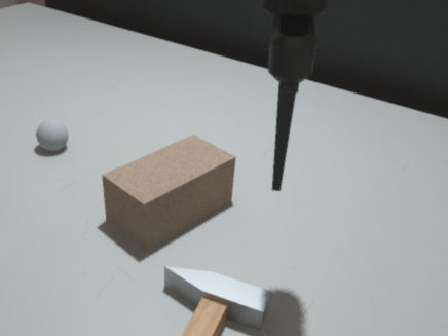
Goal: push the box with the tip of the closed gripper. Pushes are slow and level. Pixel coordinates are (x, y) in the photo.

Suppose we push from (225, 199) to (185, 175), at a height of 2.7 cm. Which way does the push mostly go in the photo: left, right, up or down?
left

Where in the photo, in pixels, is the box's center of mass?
(171, 188)

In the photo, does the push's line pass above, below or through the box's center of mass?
Above it

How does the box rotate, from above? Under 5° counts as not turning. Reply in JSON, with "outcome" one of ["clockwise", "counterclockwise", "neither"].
{"outcome": "counterclockwise"}
